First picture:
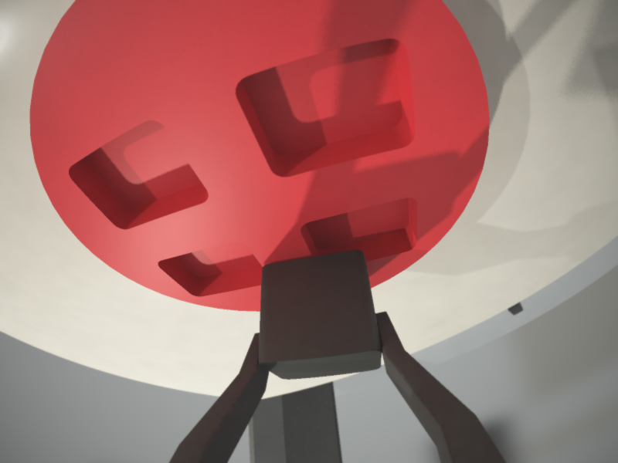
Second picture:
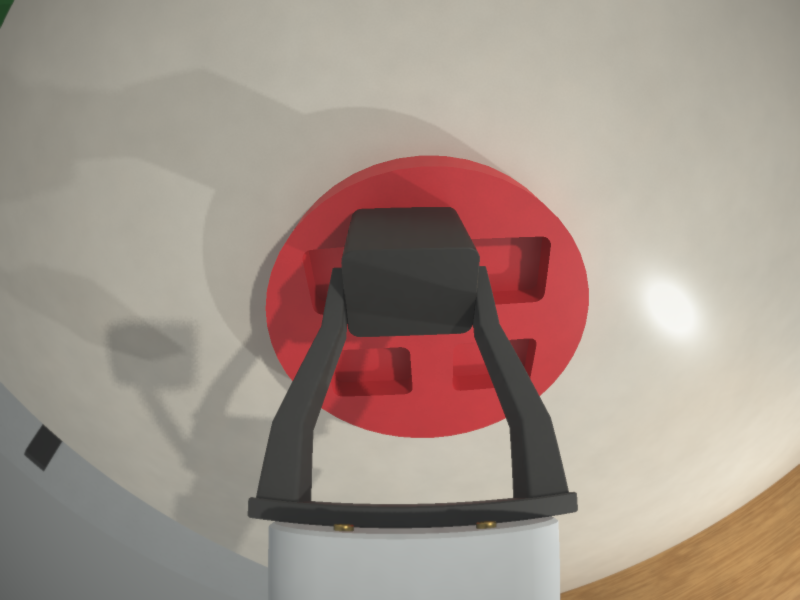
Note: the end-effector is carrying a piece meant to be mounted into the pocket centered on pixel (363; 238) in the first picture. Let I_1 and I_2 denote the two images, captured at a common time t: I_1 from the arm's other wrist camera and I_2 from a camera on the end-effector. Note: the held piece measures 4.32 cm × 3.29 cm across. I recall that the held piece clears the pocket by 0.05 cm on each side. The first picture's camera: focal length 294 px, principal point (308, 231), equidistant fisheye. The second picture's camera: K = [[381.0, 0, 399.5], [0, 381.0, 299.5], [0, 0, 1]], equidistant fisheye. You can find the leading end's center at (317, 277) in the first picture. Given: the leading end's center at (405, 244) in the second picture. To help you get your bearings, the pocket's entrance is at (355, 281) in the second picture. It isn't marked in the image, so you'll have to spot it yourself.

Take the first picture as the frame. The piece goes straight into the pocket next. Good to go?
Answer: No. Swing the piece's tail end 2° to the right, pivoting on its leading end. Turn it 3° anticlockwise, as seen from its tail end. Move the piece 21.7 mm to the right and 19.1 mm nearer to the camera. Then guide it straight in.
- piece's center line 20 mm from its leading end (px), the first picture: (321, 318)
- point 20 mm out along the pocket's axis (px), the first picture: (374, 281)
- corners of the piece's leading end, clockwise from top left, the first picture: (259, 264), (363, 247), (367, 286), (282, 299)
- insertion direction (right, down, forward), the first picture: [-0.08, -0.76, 0.65]
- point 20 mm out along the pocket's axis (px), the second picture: (350, 305)
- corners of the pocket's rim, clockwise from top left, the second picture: (300, 250), (402, 242), (407, 310), (314, 315)
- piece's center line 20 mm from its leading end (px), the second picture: (407, 265)
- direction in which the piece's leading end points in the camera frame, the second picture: [-0.04, -0.53, 0.85]
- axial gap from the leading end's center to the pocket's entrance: 2.1 mm
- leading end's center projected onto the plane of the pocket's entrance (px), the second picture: (405, 242)
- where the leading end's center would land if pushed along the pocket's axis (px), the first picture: (317, 273)
